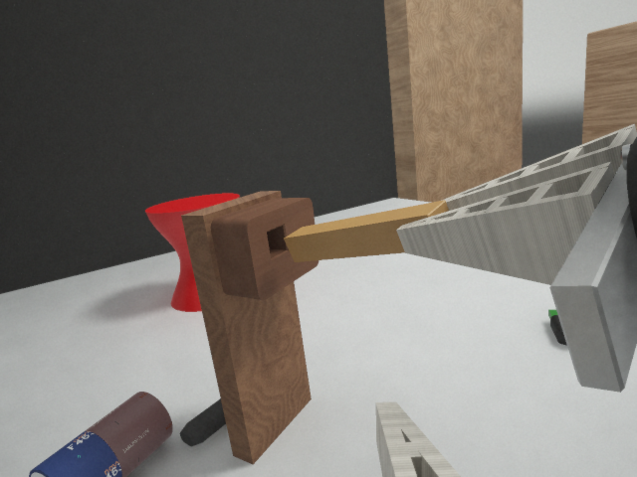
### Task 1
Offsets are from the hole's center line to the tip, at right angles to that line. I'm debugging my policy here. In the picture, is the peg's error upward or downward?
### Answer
Downward
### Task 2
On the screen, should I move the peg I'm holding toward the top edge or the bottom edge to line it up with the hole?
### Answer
top
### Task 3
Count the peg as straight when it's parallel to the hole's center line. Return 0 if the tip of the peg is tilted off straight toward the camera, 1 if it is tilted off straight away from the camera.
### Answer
1
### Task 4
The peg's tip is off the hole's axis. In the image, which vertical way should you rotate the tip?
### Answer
Up
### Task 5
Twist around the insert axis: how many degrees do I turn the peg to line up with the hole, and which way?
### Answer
9.0°, clockwise
